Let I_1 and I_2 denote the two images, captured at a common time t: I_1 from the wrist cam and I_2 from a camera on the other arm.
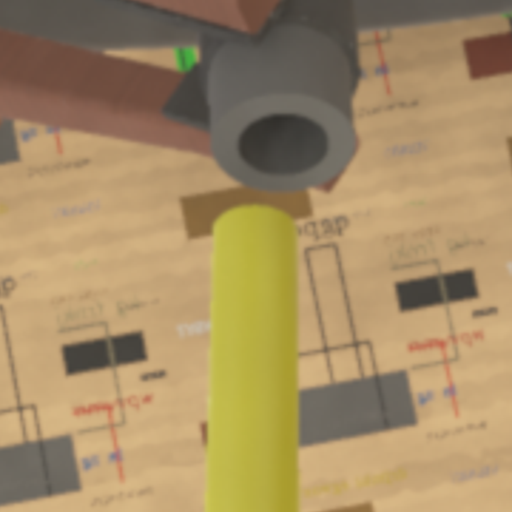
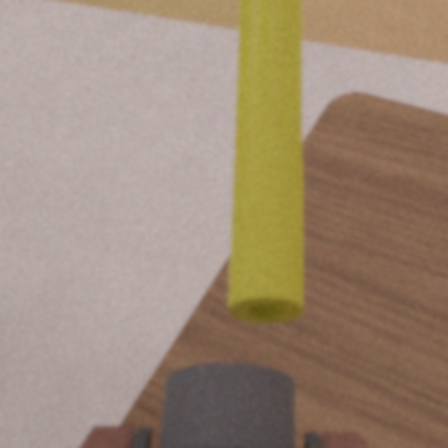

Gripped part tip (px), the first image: (255,232)
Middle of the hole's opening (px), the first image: (283,145)
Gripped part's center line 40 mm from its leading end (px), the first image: (252,488)
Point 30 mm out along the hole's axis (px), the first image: (292,327)
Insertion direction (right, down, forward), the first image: [-0.06, -0.90, 0.44]
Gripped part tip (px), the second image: (265,311)
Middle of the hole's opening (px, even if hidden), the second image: (230,384)
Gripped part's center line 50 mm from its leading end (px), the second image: (270,50)
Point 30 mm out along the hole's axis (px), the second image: (237,212)
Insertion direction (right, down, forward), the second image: [-0.01, 0.83, -0.56]
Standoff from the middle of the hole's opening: 10 mm
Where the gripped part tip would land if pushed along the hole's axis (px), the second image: (264,372)
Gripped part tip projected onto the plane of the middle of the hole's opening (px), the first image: (253,177)
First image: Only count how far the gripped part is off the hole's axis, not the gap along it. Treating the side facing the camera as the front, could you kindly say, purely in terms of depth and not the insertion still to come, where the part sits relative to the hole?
Behind it
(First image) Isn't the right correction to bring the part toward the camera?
Yes
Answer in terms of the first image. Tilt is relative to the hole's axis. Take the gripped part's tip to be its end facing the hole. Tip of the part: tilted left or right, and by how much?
Right by 2°
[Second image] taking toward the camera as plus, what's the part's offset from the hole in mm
+6 mm
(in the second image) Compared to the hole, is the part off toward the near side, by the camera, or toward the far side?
Toward the near side, 6 mm.
